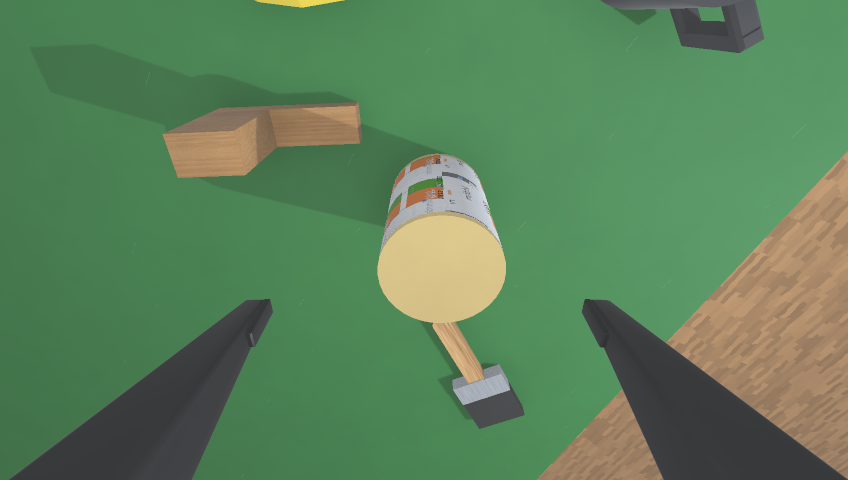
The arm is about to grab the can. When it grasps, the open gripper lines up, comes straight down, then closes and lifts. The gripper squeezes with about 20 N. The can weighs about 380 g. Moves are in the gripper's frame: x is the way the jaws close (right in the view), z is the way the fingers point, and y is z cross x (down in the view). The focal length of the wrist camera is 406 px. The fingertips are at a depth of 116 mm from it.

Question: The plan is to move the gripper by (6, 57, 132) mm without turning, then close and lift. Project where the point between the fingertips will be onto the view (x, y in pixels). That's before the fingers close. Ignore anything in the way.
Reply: (436, 247)

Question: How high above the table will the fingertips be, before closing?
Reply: 81 mm

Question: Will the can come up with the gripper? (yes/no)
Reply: yes

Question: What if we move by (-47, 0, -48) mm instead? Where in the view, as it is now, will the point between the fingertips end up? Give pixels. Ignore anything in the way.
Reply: (170, 469)

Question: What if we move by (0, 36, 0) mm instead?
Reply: (427, 391)

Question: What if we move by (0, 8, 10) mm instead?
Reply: (426, 306)

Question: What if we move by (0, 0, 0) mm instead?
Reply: (426, 304)

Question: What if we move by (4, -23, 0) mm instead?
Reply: (442, 235)

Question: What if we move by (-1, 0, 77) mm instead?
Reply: (424, 199)
